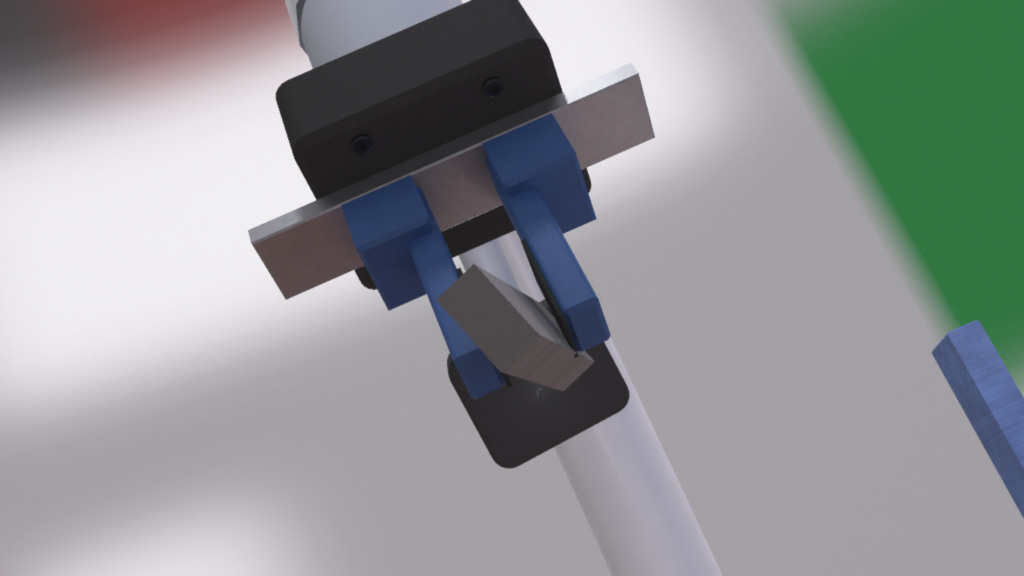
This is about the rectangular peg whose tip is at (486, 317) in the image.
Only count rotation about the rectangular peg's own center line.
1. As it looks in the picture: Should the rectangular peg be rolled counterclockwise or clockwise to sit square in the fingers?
clockwise
